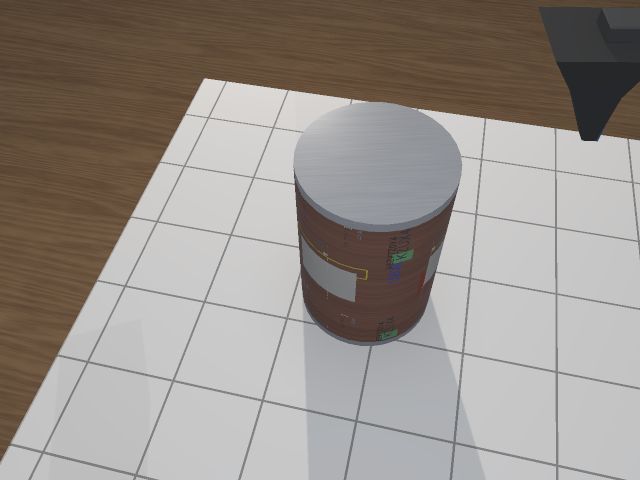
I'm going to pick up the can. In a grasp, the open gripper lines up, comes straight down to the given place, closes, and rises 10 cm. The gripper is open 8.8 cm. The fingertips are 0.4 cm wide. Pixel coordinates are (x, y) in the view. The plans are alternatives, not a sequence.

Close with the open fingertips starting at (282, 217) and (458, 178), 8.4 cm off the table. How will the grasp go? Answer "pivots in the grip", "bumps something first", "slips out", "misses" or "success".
success

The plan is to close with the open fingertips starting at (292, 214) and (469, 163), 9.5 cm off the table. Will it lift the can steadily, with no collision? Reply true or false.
true

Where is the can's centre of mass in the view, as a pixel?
(370, 233)

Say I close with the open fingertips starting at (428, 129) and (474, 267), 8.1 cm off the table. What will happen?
It slips out as the fingers close.

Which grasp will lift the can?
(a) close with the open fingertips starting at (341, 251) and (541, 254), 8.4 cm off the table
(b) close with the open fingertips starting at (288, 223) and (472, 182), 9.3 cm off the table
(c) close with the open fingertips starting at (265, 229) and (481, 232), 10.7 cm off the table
(b)

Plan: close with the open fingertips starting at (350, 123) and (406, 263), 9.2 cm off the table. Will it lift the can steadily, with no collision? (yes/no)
yes

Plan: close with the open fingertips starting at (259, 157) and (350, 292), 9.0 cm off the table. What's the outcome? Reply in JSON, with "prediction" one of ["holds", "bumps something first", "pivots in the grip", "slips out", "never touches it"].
{"prediction": "slips out"}

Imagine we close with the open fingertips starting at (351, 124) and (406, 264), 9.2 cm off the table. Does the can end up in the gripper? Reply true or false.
true

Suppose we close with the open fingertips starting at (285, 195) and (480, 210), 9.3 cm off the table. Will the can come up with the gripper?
Yes.
